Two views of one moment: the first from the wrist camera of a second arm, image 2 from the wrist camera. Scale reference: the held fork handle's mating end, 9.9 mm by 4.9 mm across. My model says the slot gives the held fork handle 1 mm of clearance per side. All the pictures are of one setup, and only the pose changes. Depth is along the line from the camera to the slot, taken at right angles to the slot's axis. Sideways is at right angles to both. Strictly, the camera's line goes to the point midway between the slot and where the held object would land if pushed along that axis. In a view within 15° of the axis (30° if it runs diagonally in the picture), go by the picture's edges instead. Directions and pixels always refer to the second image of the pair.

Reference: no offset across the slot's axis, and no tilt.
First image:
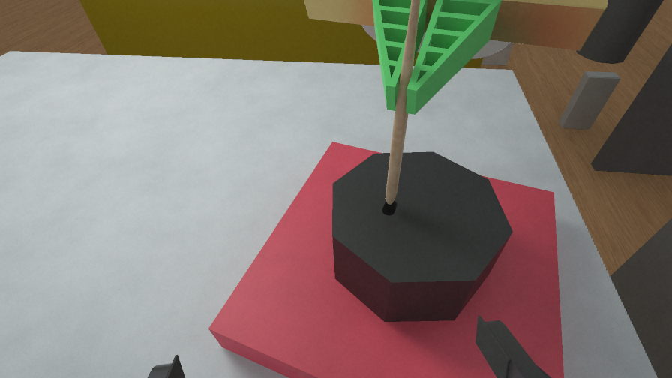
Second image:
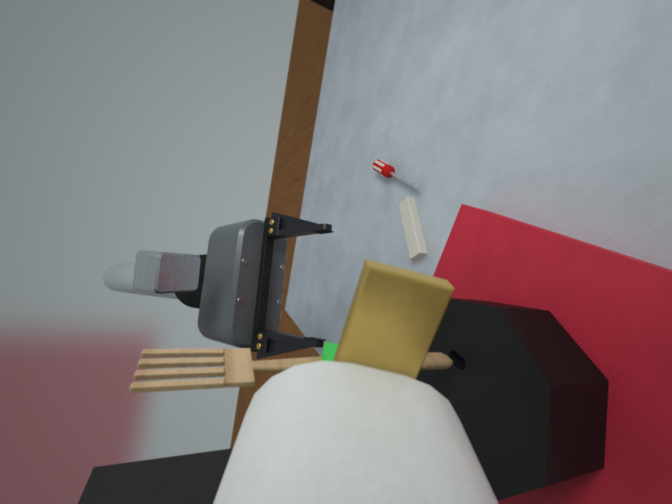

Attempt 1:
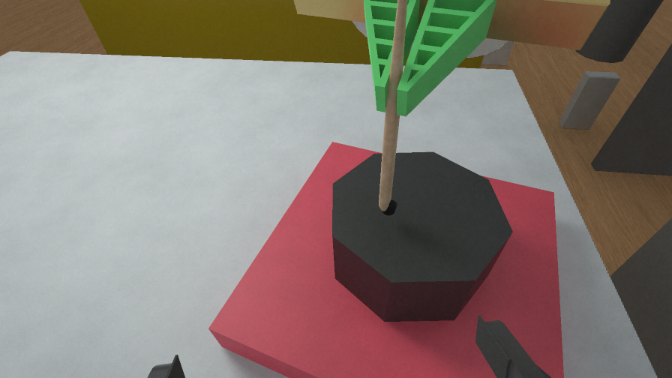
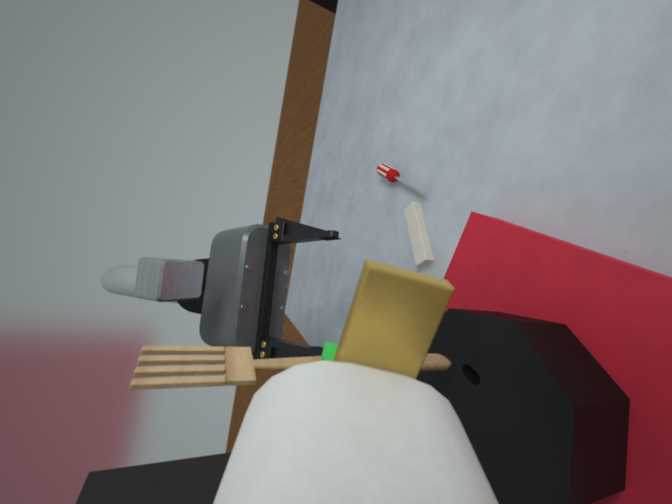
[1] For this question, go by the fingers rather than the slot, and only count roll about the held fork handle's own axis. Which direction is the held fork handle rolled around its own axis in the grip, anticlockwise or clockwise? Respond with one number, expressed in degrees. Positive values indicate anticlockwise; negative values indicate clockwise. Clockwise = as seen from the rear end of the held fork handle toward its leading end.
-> 0
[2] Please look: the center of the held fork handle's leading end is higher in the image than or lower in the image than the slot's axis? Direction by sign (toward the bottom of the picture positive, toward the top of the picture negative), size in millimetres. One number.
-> -7
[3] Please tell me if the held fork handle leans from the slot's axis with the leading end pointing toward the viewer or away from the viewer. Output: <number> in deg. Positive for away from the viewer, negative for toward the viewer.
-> 1
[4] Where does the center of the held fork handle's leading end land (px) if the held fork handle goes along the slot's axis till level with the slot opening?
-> (459,361)
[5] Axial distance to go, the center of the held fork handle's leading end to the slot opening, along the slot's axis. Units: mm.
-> 9 mm

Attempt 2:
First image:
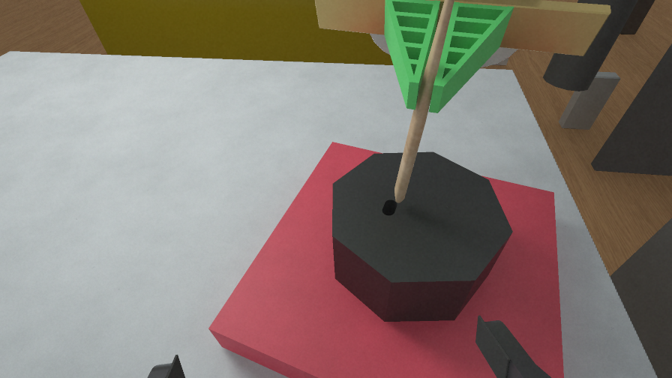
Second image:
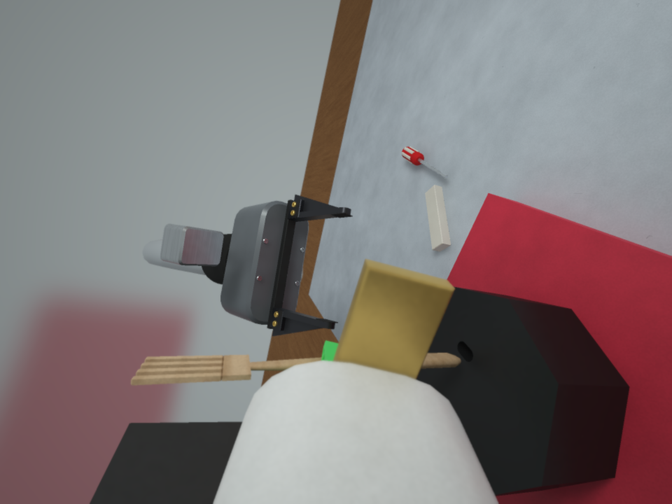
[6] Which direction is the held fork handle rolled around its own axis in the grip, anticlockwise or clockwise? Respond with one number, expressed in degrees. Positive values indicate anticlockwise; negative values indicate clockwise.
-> 17
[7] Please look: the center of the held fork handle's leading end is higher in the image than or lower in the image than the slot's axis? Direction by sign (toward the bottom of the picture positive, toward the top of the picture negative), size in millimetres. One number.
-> 4
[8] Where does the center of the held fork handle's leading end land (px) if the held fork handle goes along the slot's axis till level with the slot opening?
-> (465,360)
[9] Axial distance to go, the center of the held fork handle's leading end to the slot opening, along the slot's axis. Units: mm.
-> 6 mm
